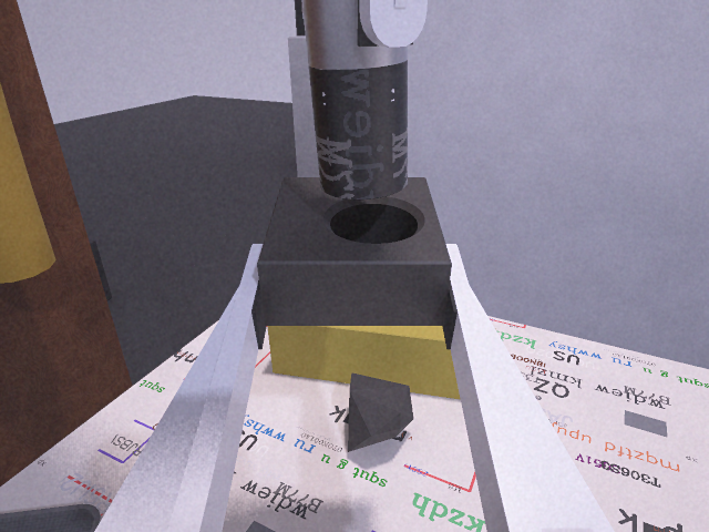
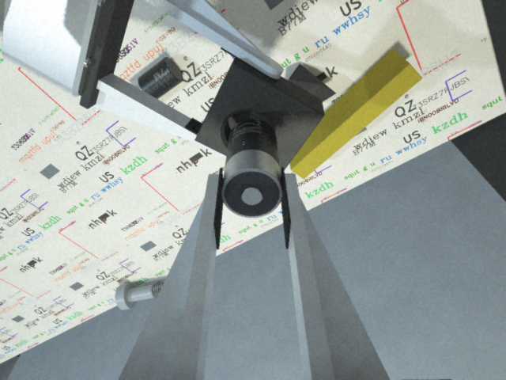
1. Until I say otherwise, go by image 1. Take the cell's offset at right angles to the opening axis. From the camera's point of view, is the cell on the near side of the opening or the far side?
The far side.
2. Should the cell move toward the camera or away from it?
toward
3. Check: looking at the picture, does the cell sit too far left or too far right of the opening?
Too far left
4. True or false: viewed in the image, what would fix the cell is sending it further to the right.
True
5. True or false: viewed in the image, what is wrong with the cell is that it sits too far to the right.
False
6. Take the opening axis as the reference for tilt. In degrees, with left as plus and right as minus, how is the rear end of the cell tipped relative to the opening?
+3°
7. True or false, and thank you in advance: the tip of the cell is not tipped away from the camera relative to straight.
True
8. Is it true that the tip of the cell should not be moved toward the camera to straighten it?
Yes
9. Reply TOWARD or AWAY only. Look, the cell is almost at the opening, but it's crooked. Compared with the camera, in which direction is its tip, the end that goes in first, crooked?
TOWARD
